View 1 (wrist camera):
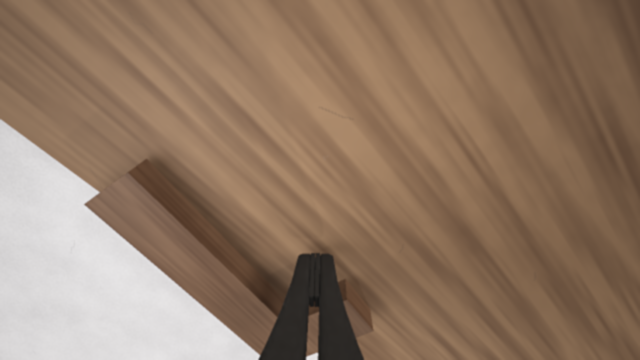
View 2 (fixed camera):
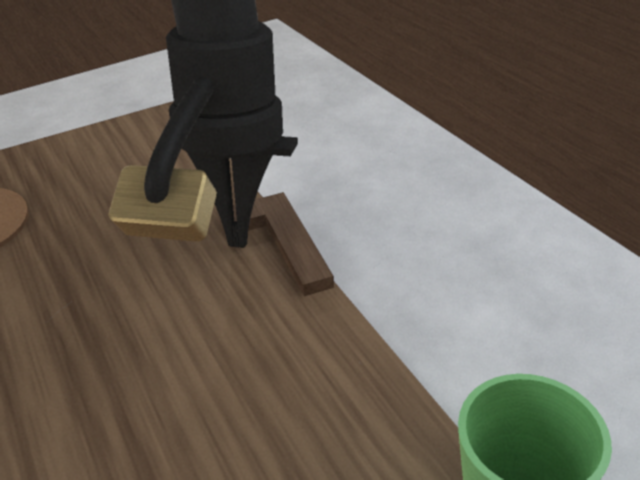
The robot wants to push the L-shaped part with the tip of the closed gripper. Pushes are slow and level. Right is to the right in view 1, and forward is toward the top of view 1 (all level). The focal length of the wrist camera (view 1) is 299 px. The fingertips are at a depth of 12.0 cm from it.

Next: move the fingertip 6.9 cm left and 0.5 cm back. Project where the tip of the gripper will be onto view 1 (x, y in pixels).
(150, 263)

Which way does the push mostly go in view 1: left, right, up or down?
left

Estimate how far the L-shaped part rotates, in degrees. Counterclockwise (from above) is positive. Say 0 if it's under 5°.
30
